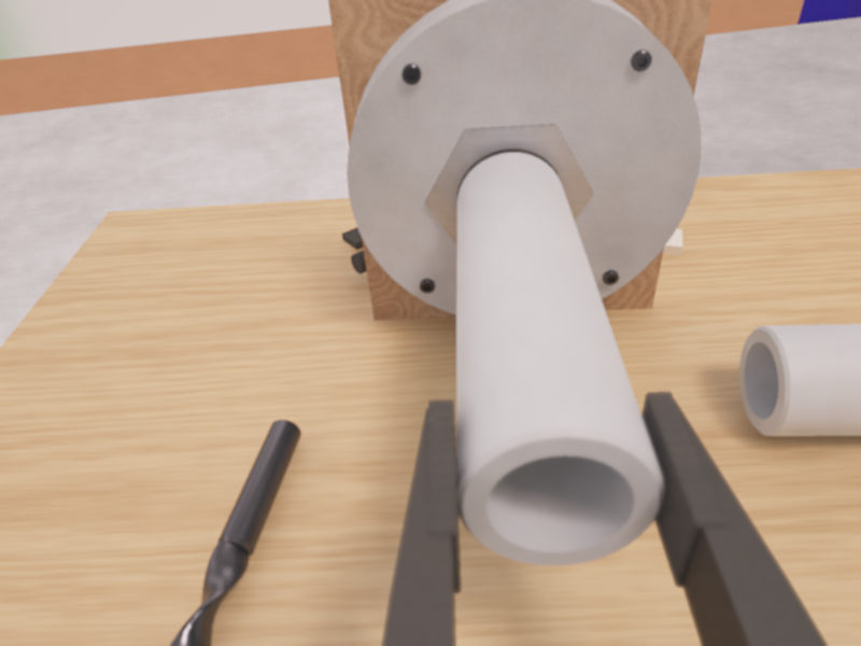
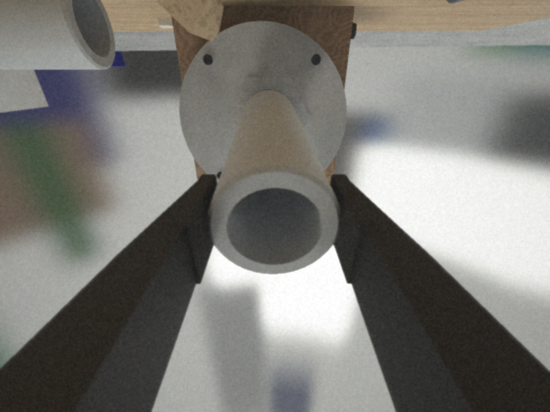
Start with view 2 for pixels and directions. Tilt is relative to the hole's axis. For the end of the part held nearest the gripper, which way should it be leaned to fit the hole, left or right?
left
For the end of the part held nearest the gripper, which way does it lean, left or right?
right
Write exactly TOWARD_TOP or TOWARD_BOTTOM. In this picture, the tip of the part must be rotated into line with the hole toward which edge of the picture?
TOWARD_BOTTOM
